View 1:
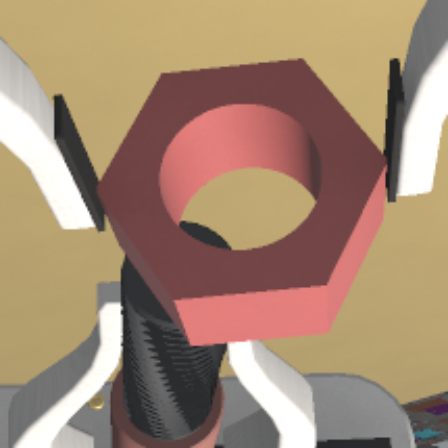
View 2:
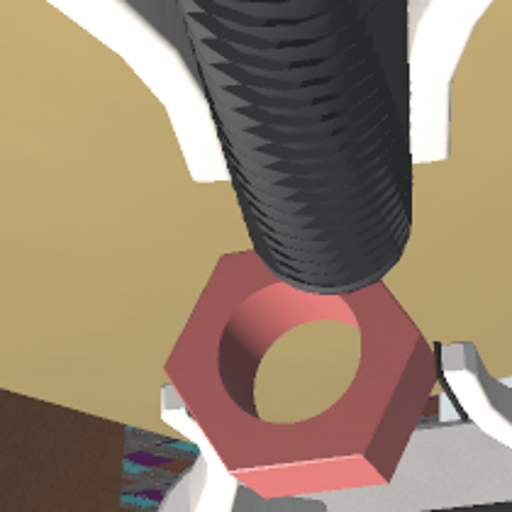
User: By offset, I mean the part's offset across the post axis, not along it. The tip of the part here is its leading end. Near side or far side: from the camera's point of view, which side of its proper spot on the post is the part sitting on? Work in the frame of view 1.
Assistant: Near side

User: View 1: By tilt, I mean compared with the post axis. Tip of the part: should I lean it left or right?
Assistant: Left.

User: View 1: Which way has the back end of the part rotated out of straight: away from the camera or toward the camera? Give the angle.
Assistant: Toward the camera, 2.3°

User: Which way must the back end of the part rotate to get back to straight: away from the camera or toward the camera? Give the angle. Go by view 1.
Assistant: Away from the camera, 2.3°

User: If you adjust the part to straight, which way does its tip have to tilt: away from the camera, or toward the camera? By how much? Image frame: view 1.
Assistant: Toward the camera, 2.3 degrees

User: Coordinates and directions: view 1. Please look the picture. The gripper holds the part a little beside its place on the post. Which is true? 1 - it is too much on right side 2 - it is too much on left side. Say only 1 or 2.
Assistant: 1

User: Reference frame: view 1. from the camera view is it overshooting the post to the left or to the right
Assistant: to the right

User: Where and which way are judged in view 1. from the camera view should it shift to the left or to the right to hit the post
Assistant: to the left
